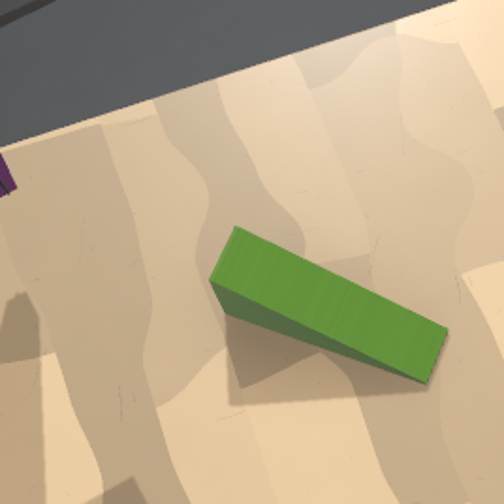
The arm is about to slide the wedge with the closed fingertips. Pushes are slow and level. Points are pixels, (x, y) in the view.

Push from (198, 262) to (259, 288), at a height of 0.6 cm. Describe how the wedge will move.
It slides along with almost no turn.
